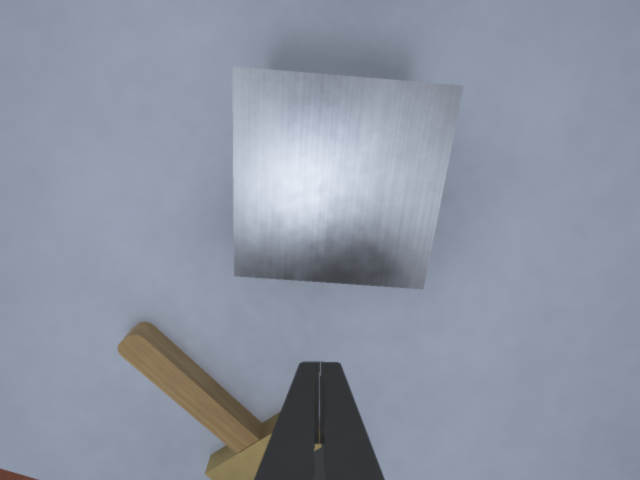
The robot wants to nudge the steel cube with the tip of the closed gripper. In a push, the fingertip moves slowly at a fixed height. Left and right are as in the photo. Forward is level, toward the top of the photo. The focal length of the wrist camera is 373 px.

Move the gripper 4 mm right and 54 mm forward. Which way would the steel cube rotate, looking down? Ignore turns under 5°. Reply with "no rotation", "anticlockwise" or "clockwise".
no rotation

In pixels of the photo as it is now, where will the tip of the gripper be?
[331, 235]

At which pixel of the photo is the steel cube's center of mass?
[334, 170]

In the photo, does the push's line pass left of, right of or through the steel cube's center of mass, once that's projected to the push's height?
Through it
